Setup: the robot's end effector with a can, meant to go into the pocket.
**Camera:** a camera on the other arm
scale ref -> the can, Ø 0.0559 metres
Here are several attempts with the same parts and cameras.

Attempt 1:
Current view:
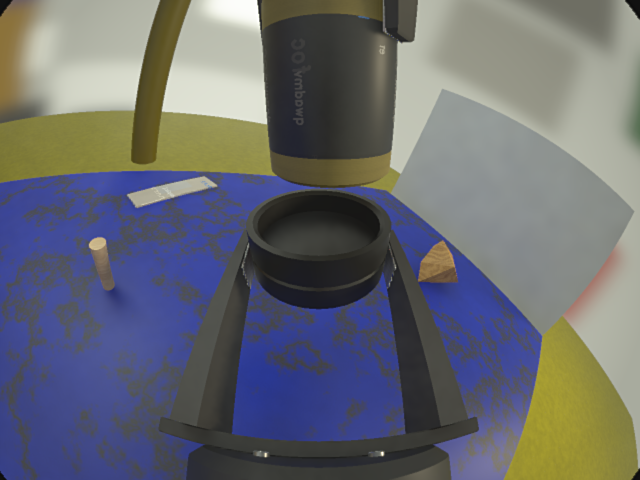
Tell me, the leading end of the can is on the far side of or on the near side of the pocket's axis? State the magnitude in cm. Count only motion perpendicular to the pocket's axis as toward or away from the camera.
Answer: far side, 0.81 cm
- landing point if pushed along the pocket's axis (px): [329, 208]
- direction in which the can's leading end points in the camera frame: [0.02, 0.81, 0.59]
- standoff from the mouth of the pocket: 2.22 cm

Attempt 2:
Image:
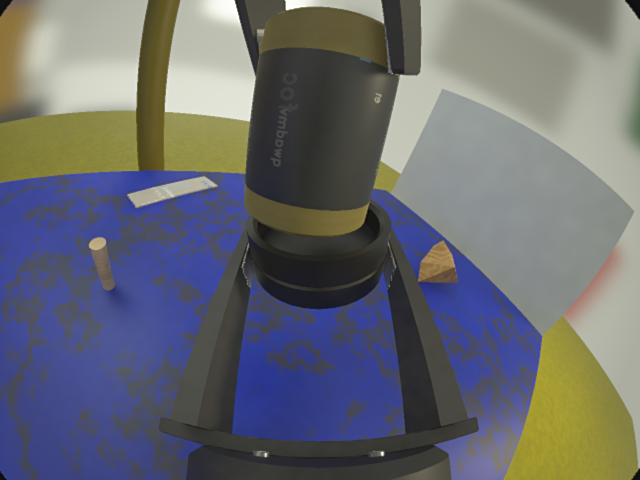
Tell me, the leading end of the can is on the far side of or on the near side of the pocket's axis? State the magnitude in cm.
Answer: near side, 0.38 cm
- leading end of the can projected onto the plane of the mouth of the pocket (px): [304, 219]
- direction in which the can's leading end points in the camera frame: [-0.17, 0.84, 0.51]
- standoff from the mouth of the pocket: 0.57 cm

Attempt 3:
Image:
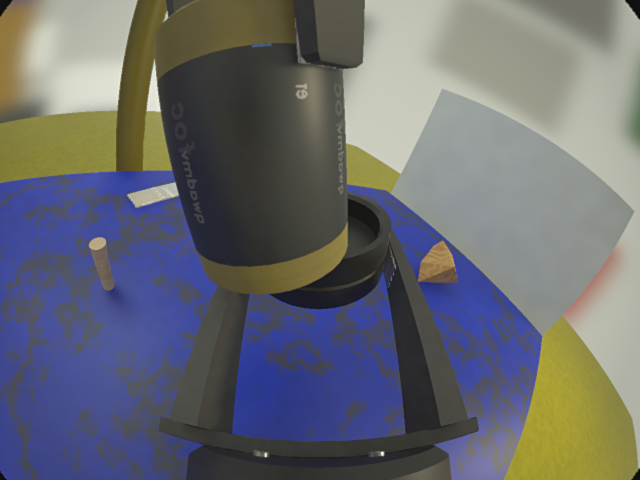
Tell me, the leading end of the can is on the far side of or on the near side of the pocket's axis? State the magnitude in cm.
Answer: near side, 2.84 cm
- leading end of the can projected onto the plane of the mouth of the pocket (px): [274, 252]
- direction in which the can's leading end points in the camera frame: [0.06, 0.85, 0.53]
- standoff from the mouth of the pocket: 0.22 cm

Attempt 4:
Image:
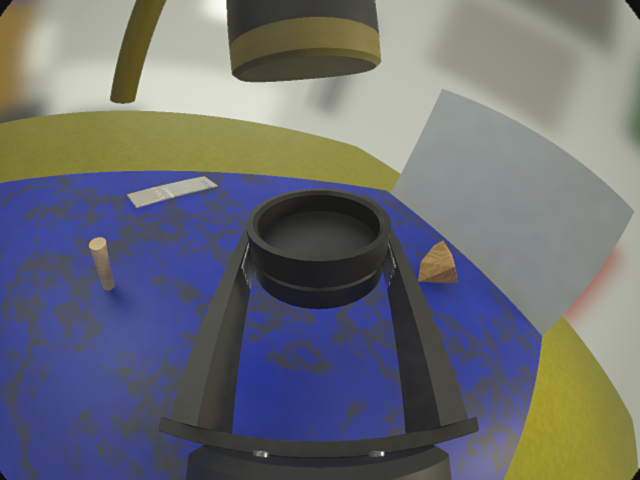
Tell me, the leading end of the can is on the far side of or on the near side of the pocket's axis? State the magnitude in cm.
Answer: near side, 0.56 cm
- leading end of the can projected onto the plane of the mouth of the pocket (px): [309, 221]
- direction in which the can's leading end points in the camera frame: [0.08, 0.85, 0.52]
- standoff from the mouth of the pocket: 6.65 cm

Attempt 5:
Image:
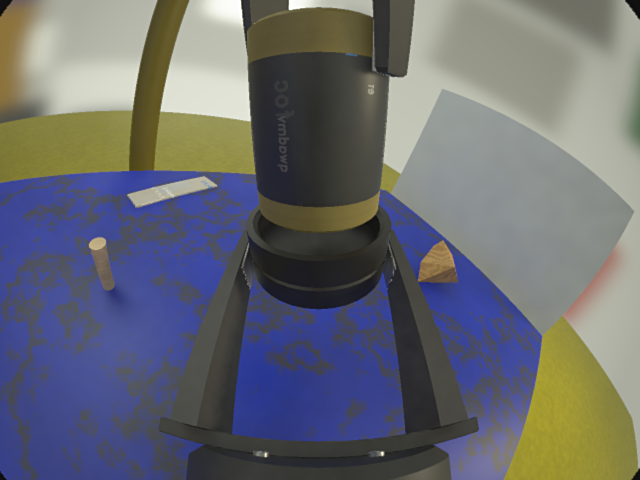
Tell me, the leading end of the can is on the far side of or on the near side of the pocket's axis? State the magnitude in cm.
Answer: 0.00 cm
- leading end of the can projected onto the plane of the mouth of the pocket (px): [318, 215]
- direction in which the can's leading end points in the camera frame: [0.00, 0.82, 0.57]
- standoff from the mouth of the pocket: 0.61 cm

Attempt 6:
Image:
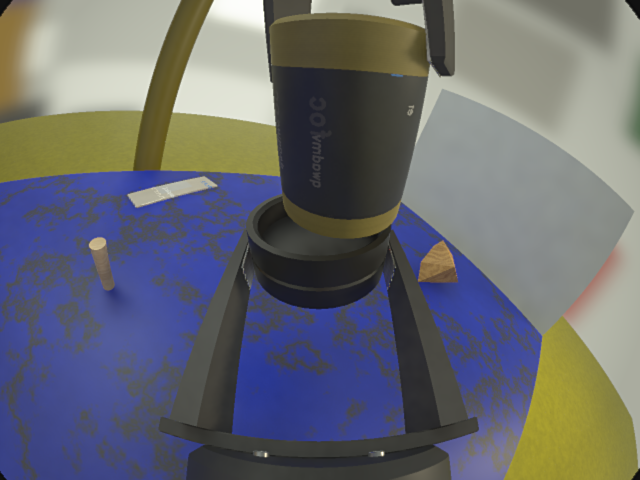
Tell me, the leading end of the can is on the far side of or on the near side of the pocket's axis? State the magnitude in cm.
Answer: far side, 0.35 cm
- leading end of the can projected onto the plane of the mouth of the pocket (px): [340, 212]
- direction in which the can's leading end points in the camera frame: [-0.01, 0.68, 0.73]
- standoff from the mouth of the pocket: 0.68 cm

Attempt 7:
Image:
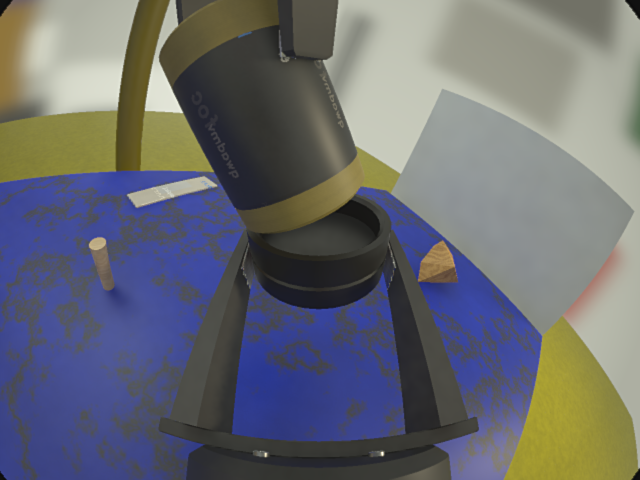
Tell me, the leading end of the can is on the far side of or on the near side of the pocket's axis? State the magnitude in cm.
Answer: near side, 0.74 cm
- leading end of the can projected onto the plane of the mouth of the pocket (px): [304, 223]
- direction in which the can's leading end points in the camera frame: [0.36, 0.77, 0.53]
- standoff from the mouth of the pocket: 1.32 cm

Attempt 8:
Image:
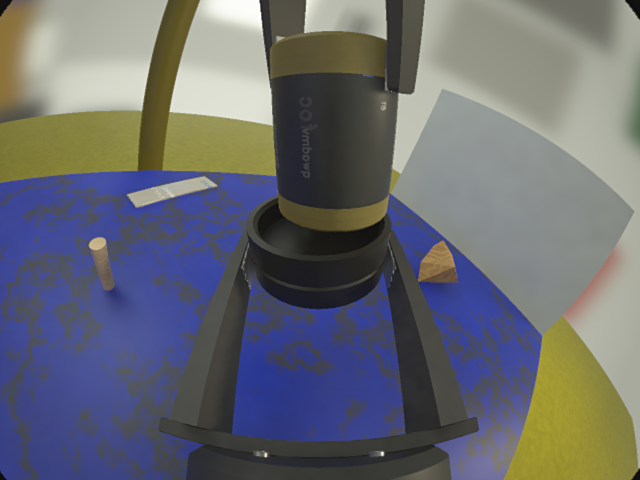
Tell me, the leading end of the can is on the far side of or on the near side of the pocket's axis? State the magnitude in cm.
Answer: far side, 1.00 cm
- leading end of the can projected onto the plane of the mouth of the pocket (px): [333, 206]
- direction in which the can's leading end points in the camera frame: [0.00, 0.82, 0.57]
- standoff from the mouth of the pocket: 0.03 cm
